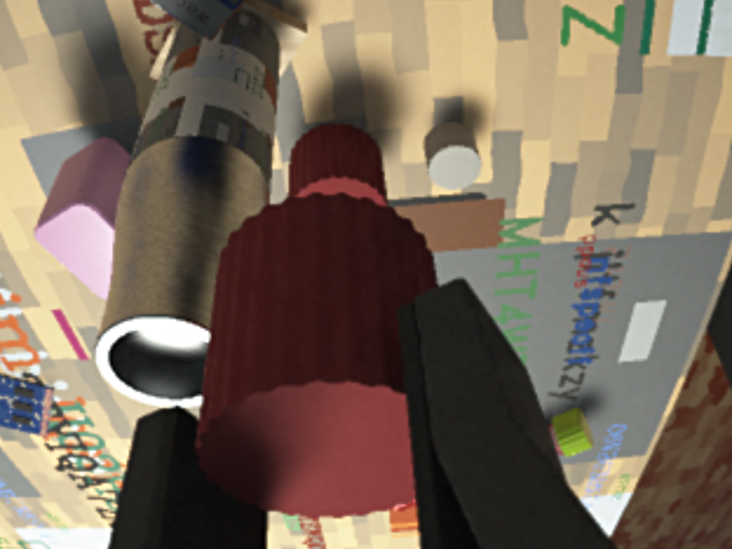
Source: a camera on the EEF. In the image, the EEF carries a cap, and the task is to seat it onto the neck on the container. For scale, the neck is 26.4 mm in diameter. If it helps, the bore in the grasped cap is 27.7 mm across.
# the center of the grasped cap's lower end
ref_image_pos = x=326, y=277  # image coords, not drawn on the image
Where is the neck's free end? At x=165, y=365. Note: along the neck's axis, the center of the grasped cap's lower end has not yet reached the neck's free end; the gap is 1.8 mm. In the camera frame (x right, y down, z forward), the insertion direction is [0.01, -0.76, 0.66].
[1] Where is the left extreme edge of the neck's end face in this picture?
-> x=97, y=359

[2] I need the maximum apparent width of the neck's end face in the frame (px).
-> 139 px

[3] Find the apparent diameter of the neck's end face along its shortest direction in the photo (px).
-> 85 px

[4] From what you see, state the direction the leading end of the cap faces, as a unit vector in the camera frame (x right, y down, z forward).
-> [0.01, -0.76, 0.65]

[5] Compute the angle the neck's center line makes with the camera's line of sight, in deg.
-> 53°

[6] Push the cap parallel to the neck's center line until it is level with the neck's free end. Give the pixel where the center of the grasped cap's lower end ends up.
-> x=326, y=269

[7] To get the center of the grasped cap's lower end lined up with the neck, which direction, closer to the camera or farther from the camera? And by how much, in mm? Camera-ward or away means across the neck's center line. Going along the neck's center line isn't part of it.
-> farther, 27.5 mm

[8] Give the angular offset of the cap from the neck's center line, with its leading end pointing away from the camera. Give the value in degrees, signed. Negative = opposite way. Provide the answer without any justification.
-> -1

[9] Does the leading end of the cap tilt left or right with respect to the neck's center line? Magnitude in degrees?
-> 0°
